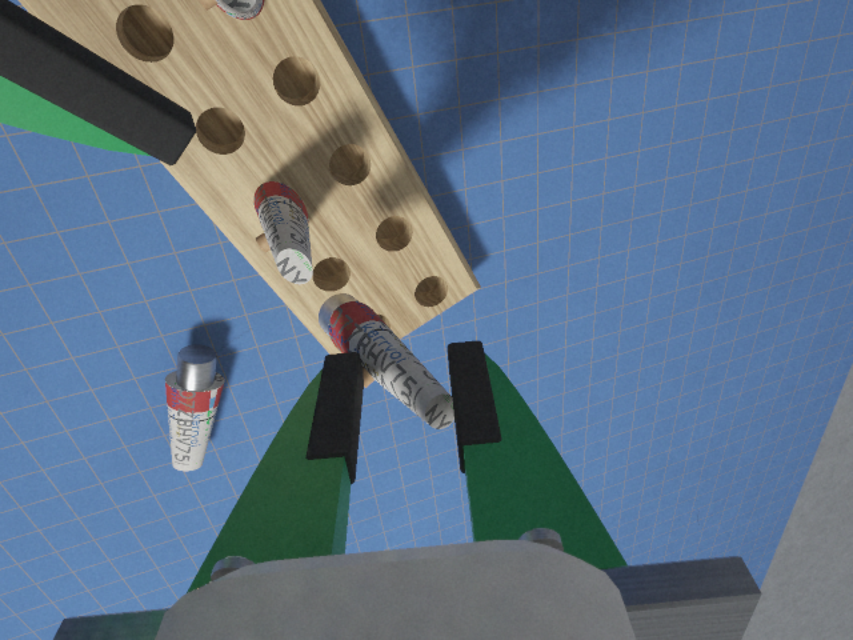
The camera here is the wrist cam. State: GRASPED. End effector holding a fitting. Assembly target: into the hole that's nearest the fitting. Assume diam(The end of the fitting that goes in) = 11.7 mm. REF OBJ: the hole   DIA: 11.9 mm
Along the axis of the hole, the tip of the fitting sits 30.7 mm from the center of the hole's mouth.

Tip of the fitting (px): (338, 312)
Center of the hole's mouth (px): (331, 274)
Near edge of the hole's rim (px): (326, 258)
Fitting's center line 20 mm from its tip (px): (375, 348)
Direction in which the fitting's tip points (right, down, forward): [-0.56, -0.42, 0.72]
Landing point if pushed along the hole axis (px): (321, 262)
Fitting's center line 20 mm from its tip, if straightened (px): (352, 356)
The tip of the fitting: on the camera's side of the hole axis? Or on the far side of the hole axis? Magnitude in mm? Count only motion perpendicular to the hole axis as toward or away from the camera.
5.0 mm to the camera's side
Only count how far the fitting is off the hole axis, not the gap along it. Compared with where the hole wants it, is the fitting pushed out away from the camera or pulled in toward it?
Pulled in
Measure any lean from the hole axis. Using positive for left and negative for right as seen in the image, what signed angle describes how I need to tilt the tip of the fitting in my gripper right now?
-16°
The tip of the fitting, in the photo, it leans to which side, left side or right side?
left
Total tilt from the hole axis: 16 degrees
